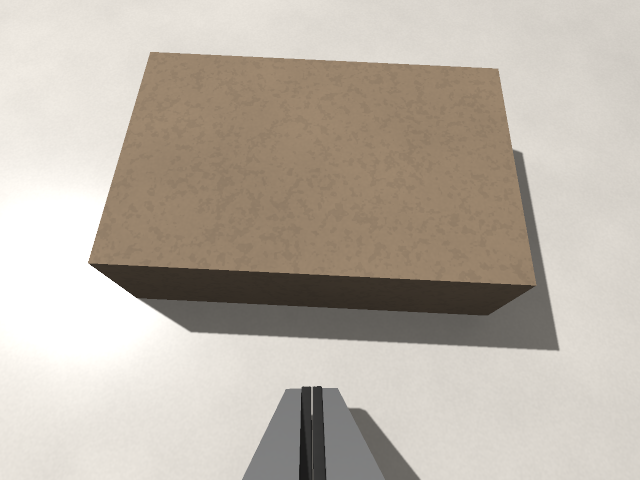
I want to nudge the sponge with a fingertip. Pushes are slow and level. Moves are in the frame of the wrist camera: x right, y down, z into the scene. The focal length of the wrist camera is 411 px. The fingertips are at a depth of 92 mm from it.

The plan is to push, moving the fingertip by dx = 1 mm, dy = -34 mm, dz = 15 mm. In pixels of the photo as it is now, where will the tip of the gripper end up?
(316, 248)

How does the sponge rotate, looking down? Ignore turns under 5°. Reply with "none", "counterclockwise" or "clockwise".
none
